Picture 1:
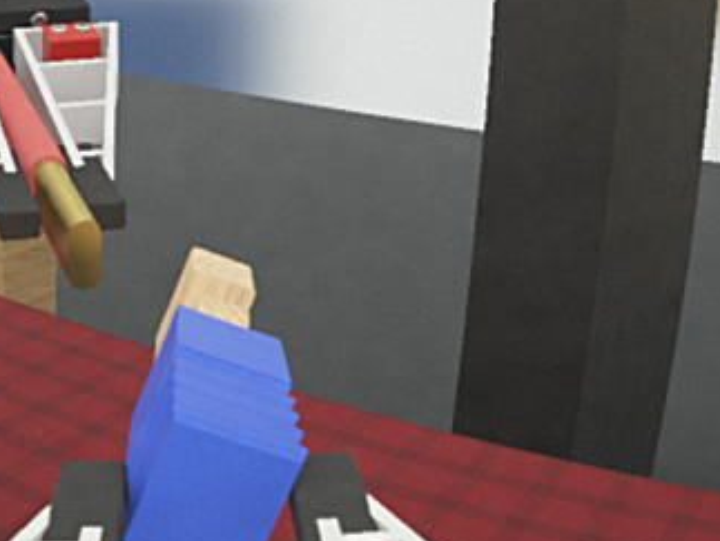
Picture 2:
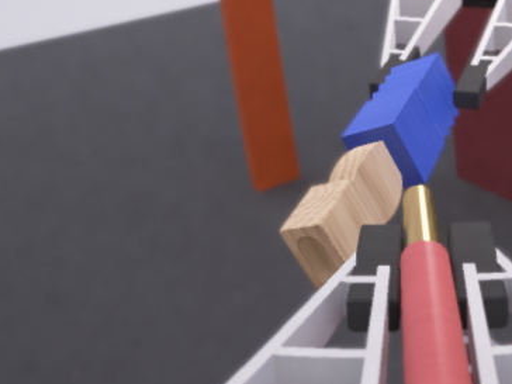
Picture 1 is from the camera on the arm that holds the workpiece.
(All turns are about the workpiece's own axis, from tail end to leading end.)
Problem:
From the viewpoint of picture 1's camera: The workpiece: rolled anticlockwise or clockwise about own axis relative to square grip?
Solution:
clockwise
